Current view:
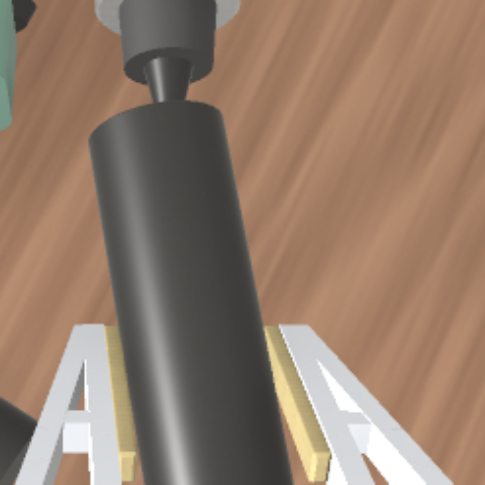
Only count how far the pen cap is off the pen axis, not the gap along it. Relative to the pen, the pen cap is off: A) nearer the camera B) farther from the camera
A
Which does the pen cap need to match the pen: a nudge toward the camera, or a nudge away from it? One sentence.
It needs a nudge away from the camera.
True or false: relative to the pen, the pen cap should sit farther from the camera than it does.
True
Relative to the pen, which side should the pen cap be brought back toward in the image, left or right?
Right
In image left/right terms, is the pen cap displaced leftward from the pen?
Yes
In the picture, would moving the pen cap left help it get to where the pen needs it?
No
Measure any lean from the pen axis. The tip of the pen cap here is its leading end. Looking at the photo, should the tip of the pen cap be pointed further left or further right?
It should be pointed further right.
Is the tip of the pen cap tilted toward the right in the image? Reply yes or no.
no
